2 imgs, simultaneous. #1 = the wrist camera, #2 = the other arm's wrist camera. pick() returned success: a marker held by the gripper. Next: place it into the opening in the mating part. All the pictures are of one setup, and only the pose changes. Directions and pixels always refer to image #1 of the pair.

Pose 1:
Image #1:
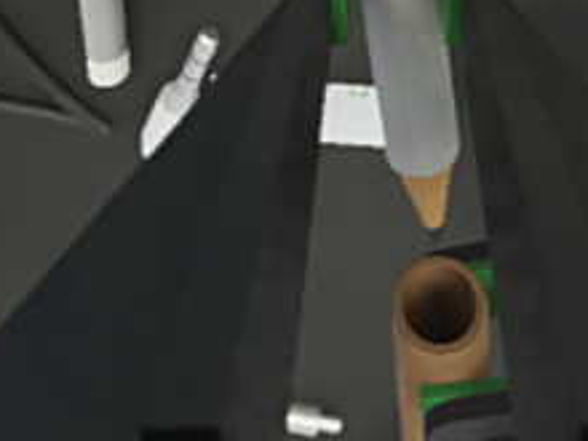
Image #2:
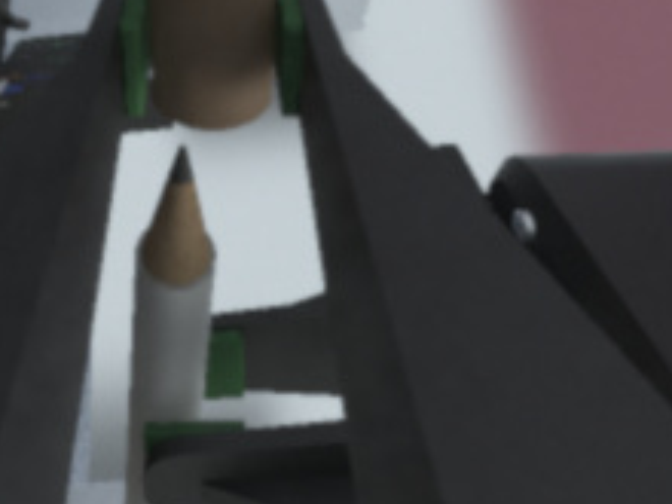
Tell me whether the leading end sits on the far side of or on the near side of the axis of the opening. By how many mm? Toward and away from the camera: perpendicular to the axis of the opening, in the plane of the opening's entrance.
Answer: 3.7 mm to the far side
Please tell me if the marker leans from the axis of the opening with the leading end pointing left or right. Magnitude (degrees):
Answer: 4° right
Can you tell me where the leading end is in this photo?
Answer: (435, 241)
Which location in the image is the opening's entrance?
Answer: (439, 302)
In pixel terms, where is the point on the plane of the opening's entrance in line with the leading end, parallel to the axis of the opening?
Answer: (437, 277)
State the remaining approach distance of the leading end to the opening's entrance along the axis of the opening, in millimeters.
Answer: 7.8 mm

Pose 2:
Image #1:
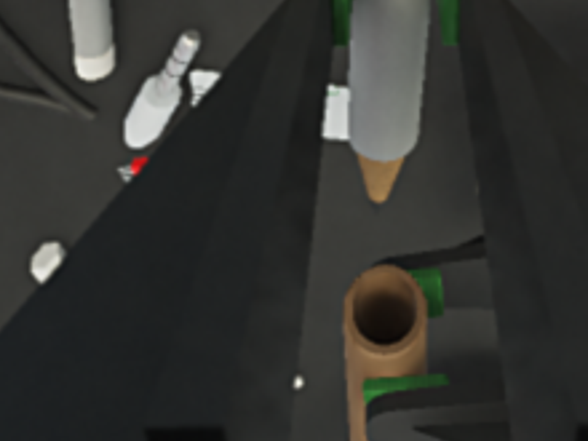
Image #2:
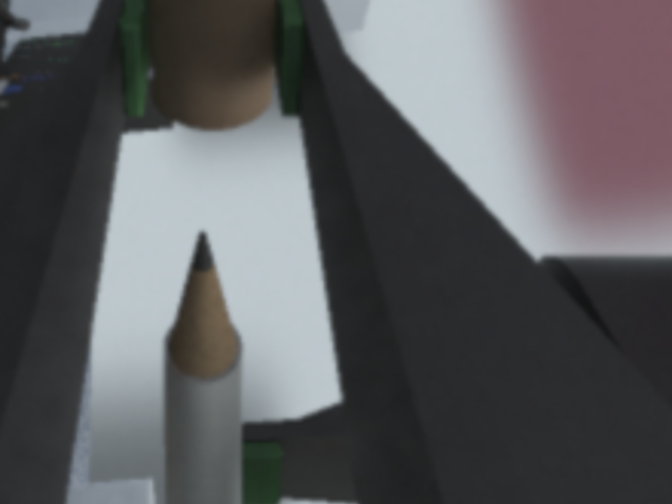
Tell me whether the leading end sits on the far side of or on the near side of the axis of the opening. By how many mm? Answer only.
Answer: 1.3 mm to the far side
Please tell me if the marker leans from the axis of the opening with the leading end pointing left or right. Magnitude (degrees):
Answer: 4° left
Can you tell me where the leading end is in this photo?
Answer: (376, 211)
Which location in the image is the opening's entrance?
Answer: (384, 307)
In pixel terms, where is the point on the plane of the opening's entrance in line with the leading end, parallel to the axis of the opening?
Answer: (379, 300)
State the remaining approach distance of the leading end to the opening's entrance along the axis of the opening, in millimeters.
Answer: 22.3 mm

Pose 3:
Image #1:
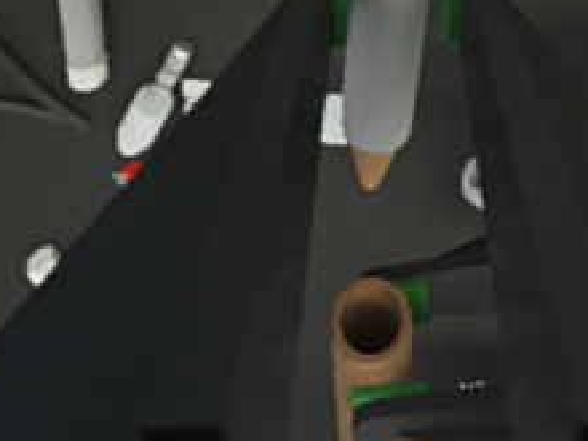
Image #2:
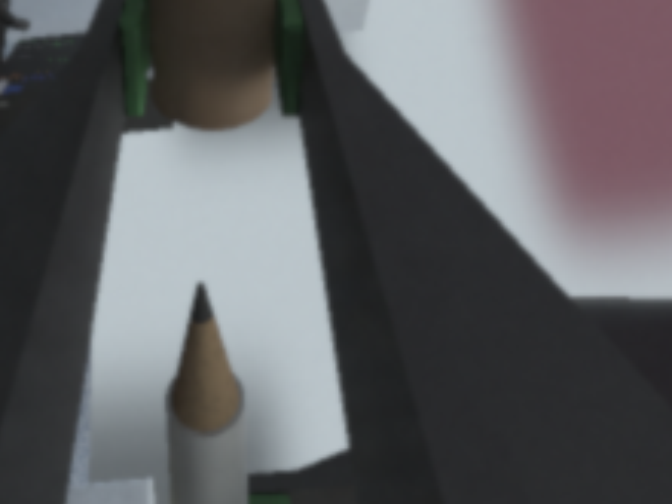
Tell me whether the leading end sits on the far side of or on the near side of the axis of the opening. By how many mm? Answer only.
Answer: 1.5 mm to the far side
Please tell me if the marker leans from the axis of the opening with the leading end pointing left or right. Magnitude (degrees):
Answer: 6° left
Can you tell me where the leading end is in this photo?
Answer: (367, 197)
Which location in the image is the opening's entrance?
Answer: (371, 318)
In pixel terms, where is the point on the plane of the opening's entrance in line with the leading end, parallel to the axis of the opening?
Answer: (371, 309)
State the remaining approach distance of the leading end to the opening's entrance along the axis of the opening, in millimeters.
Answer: 29.7 mm

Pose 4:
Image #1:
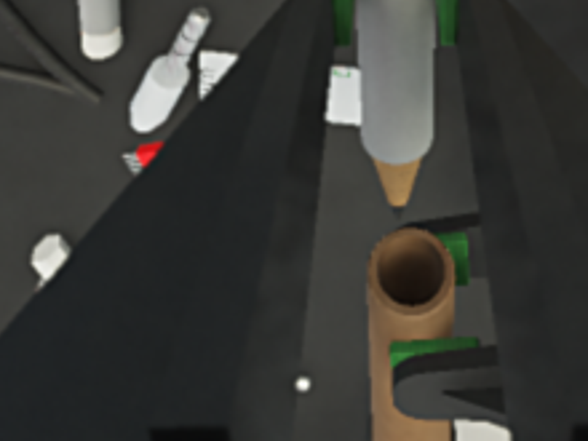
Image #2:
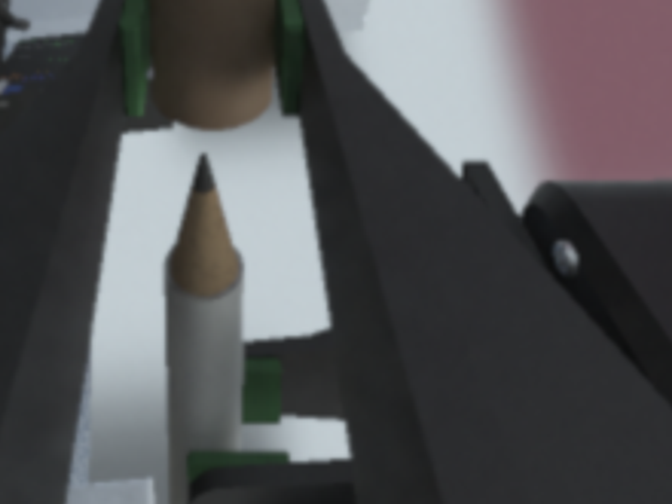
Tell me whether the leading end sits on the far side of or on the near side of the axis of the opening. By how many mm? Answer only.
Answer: 1.1 mm to the far side
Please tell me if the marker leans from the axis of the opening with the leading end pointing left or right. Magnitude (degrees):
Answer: 0°
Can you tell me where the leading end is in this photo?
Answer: (398, 216)
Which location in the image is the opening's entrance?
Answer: (410, 269)
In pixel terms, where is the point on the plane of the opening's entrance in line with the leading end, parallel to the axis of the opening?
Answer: (398, 262)
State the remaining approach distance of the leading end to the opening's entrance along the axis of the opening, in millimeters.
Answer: 10.8 mm

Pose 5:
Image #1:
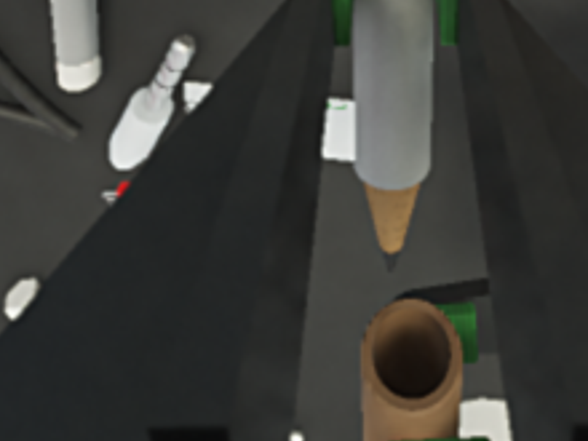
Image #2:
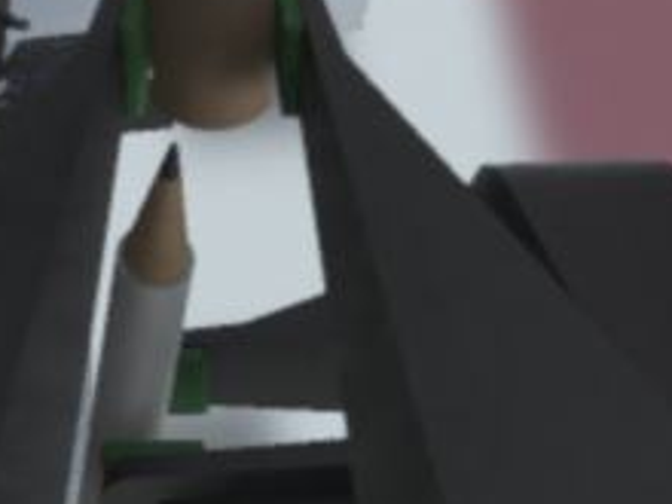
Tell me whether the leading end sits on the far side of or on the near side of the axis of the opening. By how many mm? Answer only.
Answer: 4.9 mm to the far side
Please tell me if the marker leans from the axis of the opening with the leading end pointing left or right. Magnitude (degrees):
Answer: 1° left
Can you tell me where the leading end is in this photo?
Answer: (390, 269)
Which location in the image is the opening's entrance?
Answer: (411, 350)
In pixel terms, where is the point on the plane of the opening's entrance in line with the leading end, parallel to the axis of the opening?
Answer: (391, 314)
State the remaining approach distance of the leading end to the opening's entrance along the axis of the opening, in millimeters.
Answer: 9.7 mm
